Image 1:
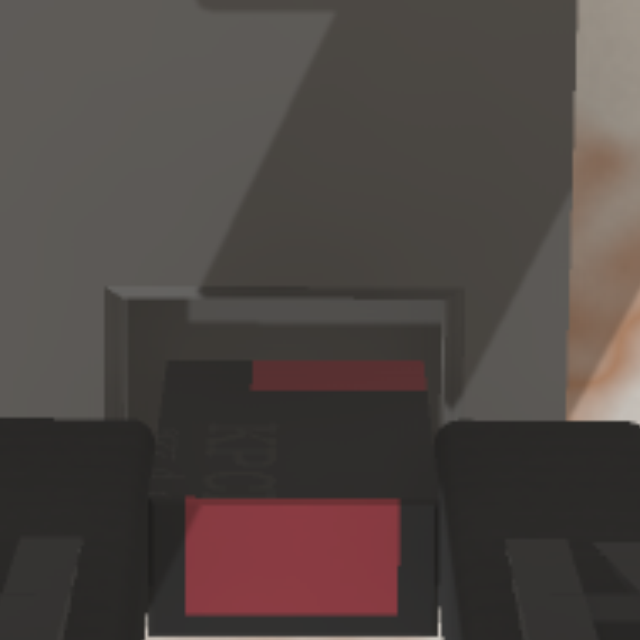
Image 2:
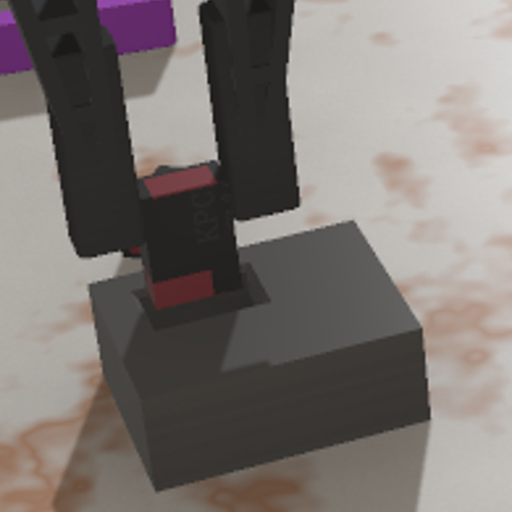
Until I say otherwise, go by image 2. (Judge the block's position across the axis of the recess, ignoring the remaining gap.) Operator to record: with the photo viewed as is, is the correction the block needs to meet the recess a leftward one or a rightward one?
Rightward
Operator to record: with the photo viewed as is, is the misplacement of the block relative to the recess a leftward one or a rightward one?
Leftward
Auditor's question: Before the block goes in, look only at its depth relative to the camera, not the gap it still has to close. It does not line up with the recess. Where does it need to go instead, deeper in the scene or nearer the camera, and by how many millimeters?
Nearer the camera, 1 mm
